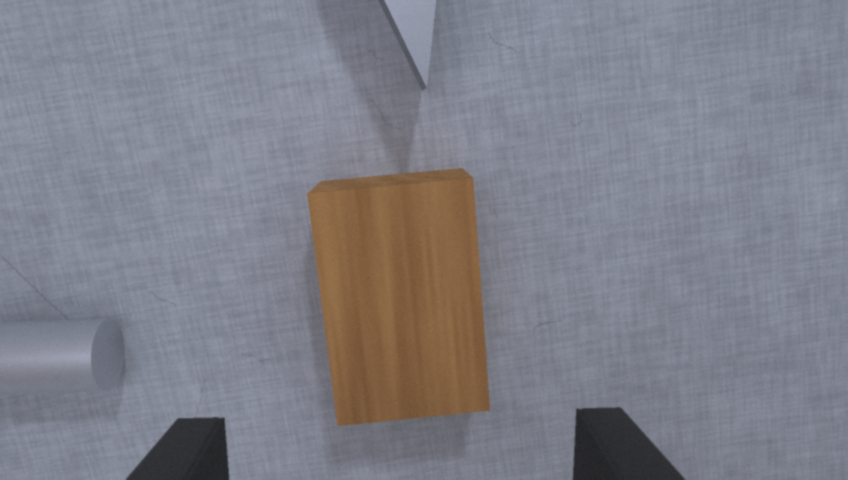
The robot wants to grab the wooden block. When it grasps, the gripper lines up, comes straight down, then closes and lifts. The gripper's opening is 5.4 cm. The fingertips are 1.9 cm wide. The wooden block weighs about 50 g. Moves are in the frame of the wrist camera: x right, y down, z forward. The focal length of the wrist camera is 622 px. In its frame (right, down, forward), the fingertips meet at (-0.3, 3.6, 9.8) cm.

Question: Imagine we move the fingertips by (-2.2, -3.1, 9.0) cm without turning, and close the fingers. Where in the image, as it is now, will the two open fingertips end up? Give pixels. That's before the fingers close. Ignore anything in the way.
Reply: (251, 258) and (430, 256)

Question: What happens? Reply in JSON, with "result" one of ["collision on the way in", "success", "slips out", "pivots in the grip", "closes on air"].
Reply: {"result": "collision on the way in"}
